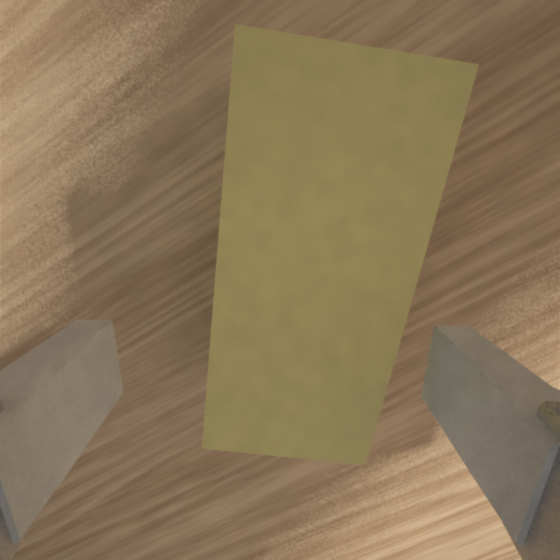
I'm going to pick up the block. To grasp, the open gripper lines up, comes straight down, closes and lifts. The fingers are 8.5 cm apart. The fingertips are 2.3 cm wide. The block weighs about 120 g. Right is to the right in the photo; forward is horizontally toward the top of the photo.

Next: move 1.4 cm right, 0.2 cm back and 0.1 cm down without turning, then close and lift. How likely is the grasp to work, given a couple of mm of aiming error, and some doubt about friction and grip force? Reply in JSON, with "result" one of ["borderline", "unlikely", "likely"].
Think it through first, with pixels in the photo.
Open fingertips: (172, 363) and (476, 367)
Their height above the table: 2.2 cm
Way in: clear.
The fingers overlap it by 0.9 cm from their tips.
Width at the pads: 4.5 cm
Once gripped, the pads press on it head-on.
Weight: about 120 g
Center of mass: (308, 272), 2.5 cm horizontally from the middle of where it's gripped
The pads can hold that.
Answer: {"result": "likely"}
